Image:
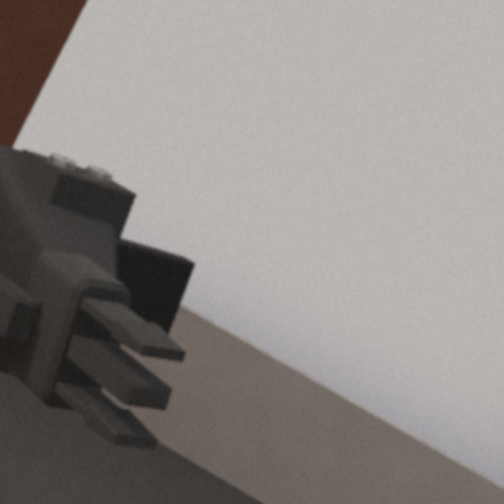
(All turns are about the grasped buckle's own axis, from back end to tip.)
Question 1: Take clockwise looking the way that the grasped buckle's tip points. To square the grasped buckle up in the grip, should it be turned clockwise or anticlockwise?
anticlockwise
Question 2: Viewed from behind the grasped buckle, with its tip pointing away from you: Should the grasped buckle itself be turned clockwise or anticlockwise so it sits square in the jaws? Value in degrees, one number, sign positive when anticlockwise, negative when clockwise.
5
